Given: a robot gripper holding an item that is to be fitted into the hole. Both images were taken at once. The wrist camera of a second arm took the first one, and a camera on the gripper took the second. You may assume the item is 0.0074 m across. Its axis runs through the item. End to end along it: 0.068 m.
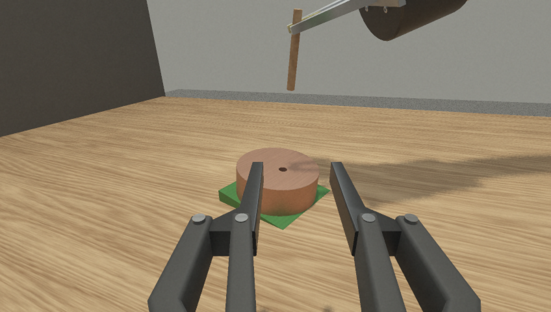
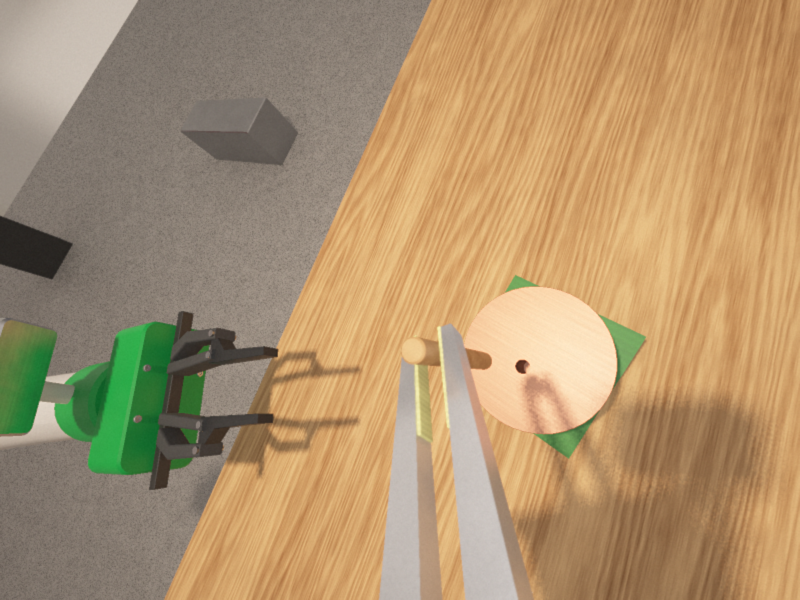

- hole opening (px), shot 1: [282, 169]
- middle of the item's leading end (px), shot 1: [290, 89]
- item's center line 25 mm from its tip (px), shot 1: [293, 62]
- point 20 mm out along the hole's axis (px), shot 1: [284, 153]
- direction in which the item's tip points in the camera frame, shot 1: [-0.08, 0.88, 0.47]
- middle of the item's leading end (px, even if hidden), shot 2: [483, 361]
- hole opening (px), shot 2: [522, 366]
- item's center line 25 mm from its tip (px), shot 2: [464, 358]
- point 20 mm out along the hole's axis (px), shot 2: [516, 365]
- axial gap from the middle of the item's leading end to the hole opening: 87 mm
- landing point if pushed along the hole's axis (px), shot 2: [522, 366]
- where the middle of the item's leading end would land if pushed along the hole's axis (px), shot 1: [282, 169]
